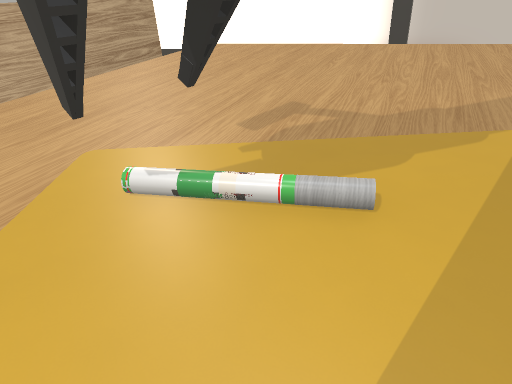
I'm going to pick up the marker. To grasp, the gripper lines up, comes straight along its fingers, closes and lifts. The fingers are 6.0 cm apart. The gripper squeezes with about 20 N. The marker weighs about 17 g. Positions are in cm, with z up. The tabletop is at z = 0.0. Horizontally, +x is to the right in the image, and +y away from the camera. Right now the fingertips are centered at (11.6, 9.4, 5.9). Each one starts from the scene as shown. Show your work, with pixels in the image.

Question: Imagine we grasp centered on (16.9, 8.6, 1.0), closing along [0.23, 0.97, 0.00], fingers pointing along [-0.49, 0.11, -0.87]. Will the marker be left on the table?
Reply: Open fingertips: (230, 213) and (258, 160)
Their height above the table: 1.0 cm
Way in: clear.
The fingers overlap it by 1.0 cm from their tips.
Width at the pads: 1.5 cm
Once gripped, the pads press on it head-on.
Weight: about 17 g
Center of mass: (242, 186)
The pads can hold that.
Answer: No

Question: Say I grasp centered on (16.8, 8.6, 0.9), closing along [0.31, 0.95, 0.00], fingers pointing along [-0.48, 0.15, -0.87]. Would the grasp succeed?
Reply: Open fingertips: (223, 214) and (260, 162)
Their height above the table: 0.9 cm
Way in: clear.
The fingers overlap it by 1.1 cm from their tips.
Width at the pads: 1.6 cm
Once gripped, the pads press on it about 10° from head-on.
Weight: about 17 g
Center of mass: (242, 186)
The pads can hold that.
Answer: Yes.

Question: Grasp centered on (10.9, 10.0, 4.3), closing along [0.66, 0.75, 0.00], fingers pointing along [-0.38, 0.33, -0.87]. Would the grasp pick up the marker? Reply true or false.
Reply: Open fingertips: (79, 140) and (176, 108)
Their height above the table: 4.3 cm
Way in: clear.
Between the pads: nothing. They close 4.9 cm to the side of it.
Answer: false

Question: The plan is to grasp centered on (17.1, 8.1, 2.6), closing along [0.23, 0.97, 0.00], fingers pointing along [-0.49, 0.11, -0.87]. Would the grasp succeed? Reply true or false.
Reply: Open fingertips: (230, 187) and (259, 138)
Their height above the table: 2.6 cm
Way in: clear.
Between the pads: nothing. They close 0.9 cm short of it.
Answer: false

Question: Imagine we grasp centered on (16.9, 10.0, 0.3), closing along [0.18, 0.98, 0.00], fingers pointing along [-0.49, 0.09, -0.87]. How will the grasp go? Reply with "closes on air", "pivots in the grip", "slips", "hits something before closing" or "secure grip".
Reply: Open fingertips: (235, 208) and (255, 160)
Their height above the table: 0.3 cm
Way in: clear.
The fingers overlap it by 1.7 cm from their tips.
Width at the pads: 1.5 cm
Once gripped, the pads press on it head-on.
Weight: about 17 g
Center of mass: (242, 186)
The pads can hold that.
Answer: secure grip

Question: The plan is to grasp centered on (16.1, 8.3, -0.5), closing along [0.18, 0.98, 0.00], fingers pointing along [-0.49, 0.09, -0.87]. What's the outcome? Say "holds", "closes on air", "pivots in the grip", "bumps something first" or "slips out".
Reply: Open fingertips: (219, 241) and (243, 184)
Their height above the table: -0.5 cm
Way in: a finger hits the table at (255, 177).
Answer: bumps something first
